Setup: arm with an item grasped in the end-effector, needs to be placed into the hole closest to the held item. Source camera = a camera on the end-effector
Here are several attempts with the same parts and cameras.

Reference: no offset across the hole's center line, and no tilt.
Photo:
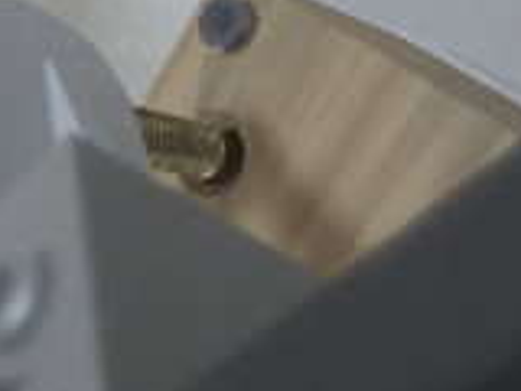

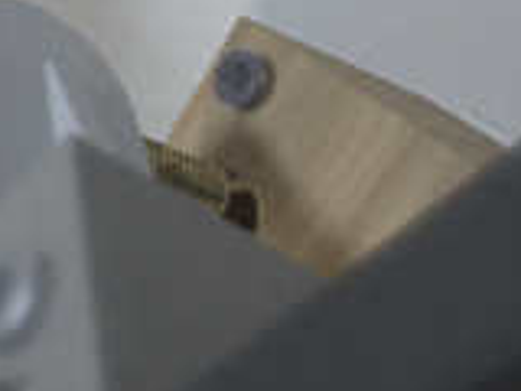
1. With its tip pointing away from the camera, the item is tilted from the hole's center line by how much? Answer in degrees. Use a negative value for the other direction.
-4
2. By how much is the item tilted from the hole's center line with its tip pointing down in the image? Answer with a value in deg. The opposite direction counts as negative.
+6
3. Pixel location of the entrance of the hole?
x=222, y=214
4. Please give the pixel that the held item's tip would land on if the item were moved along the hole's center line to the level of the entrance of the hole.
x=211, y=195

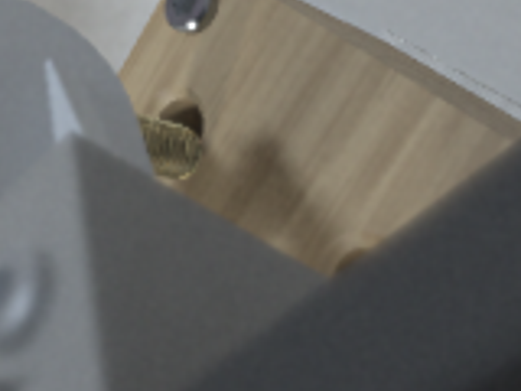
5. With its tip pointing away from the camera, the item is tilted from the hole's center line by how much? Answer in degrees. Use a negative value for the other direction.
+8
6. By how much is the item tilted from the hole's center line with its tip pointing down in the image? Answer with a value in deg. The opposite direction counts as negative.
-1
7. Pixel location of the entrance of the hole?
x=171, y=127
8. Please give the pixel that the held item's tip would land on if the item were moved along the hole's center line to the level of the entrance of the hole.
x=187, y=155

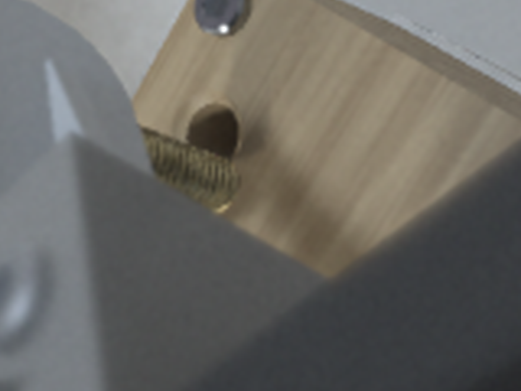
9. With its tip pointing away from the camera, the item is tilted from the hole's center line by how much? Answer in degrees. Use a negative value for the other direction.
-7
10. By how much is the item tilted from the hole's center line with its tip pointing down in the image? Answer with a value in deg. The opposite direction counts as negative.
+6
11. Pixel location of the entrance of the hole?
x=205, y=133
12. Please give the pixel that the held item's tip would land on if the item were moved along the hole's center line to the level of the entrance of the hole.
x=235, y=189
